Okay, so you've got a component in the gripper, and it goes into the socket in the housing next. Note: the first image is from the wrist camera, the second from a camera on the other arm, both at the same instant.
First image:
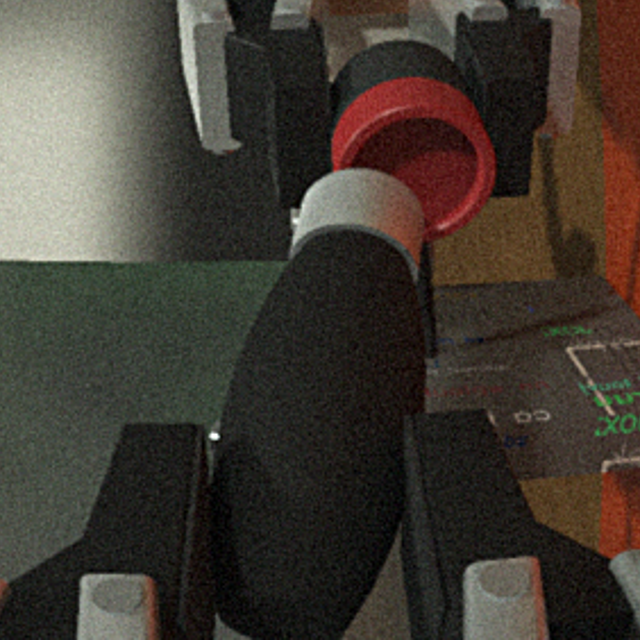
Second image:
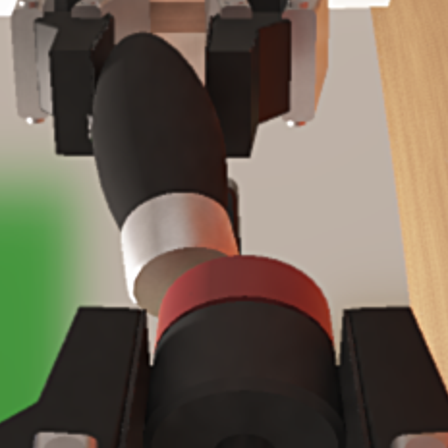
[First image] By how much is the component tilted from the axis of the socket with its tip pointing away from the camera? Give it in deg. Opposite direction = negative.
-9
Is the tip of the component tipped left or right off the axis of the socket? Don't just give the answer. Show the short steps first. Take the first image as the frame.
Tip at (363, 212)
50 mm back along its center line: (307, 494)
If it were straight, that would be at (397, 447)
The difference has a component of 101.2 px left
At about 8.68 px/mm, that's 101.2 / 8.68 = 11.7 mm
Its tail end leans asin(11.7 / 50) = 14° that way, so its tip points right
Answer: Right
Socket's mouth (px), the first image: (416, 178)
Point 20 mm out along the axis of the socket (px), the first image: (434, 248)
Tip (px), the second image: (187, 285)
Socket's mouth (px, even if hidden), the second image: (244, 321)
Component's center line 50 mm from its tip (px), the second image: (150, 105)
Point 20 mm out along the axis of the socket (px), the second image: (244, 248)
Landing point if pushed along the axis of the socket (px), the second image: (184, 317)
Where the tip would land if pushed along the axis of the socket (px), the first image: (359, 185)
